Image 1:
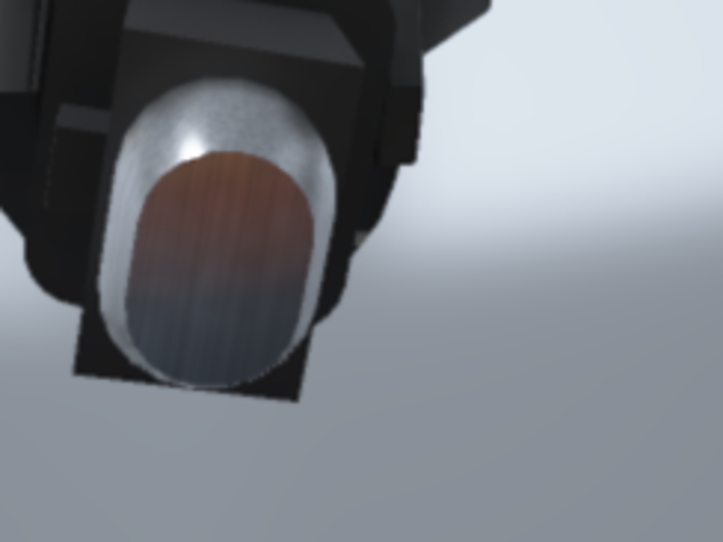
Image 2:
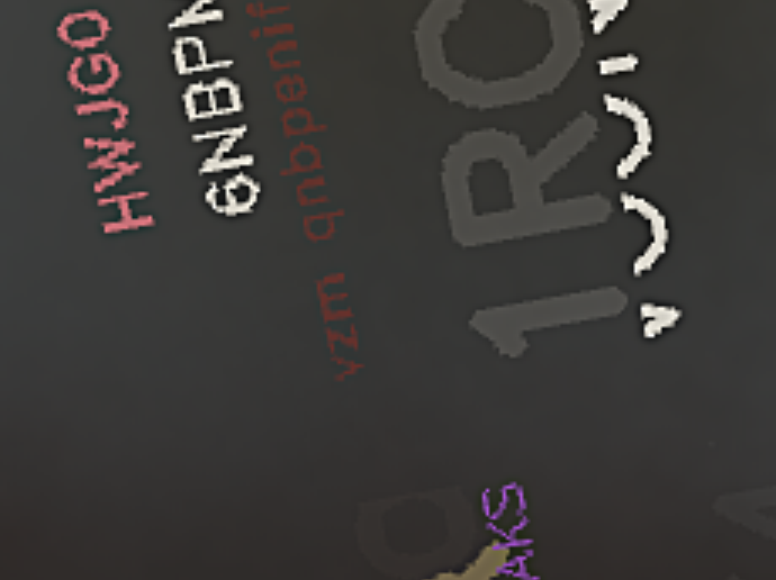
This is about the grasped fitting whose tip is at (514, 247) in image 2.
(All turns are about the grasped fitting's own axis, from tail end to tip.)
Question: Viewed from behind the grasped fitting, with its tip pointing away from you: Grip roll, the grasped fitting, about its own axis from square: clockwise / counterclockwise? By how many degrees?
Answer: 10° counterclockwise
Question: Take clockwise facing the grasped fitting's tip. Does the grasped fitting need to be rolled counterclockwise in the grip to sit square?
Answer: yes
